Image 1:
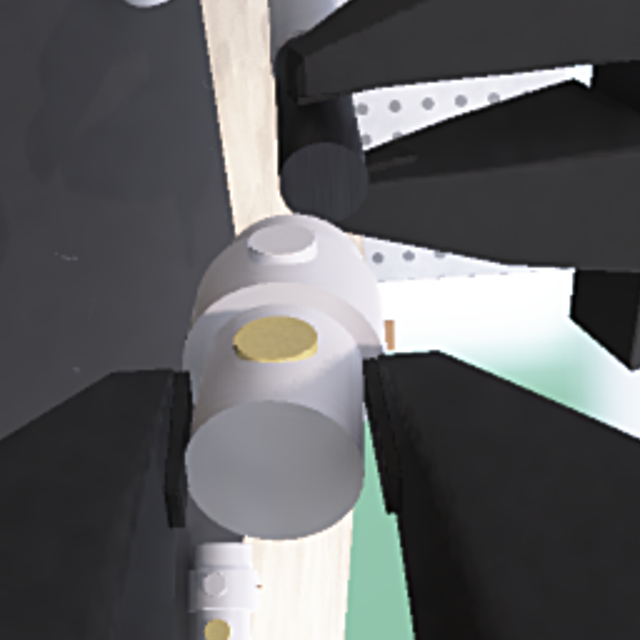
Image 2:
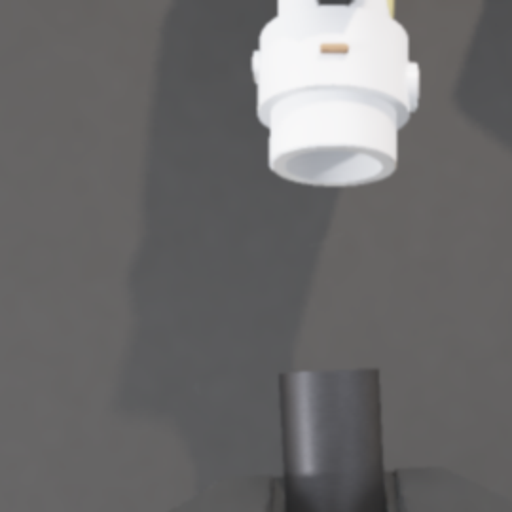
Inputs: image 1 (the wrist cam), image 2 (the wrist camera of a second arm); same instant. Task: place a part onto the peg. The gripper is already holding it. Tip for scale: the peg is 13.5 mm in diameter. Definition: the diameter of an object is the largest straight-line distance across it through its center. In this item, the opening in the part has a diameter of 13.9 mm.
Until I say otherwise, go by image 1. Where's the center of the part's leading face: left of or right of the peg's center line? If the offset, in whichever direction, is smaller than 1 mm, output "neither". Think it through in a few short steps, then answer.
Leading end at [293, 279], peg at [323, 183]
Gap along the axis ≈ 29.3 mm
Pushed straight on, it lands at [287, 172]
Its miss has a component of 35.1 px left
Scale that way ≈ 6.79 px/mm
Offset = 35.1 / 6.79 = 5.2 mm
Final answer: left

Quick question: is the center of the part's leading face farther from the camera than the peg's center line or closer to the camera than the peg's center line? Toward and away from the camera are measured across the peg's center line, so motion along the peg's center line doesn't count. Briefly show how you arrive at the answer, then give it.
Image 1: leading end at [293, 279], peg at [323, 183]
Image 2: leading end at [333, 167], peg at [328, 371]
Let g be the gap along the axis, d the offset away from image 1's camera, and s the offset to the right in image 1
s ≈ -5.2 mm
In image 1 it looks 11.2 mm out along the axis: 0.46 g + 0.89 d + 0.03 s = 11.2
In image 2 it looks 29.2 mm out along the axis: 1.0 g + 0.01 s = 29.2
Solving: g = 29.3 mm, d = -2.4 mm
Final answer: closer

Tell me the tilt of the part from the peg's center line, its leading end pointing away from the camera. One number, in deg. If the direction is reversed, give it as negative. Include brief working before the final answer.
If it were straight, the part would be seen about 32° from end-on
It's seen about 29° from end-on
Its rear end leans 32 - 29 = 3° closer to the camera, so its leading end points farther from the camera
Final answer: 3

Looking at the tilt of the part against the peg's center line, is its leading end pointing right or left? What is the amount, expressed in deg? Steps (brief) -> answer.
Leading end at [293, 279]
30 mm back along its center line: [278, 425]
If it were straight, that would be at [300, 439]
The difference has a component of 19.9 px left
At about 10.02 px/mm, that's 19.9 / 10.02 = 2.0 mm
Its rear end leans asin(2.0 / 30) = 4° that way, so its leading end points right
Final answer: 4 degrees right
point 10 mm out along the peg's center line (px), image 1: [327, 216]
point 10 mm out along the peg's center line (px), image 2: [324, 296]
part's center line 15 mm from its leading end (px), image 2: [334, 73]
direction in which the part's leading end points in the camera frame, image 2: [-0.02, 1.00, -0.01]
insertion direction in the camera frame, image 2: [0.05, 1.00, 0.06]
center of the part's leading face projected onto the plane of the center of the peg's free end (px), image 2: [344, 371]

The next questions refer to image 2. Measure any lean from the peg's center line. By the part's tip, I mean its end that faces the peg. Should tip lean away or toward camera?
away

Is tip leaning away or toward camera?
toward
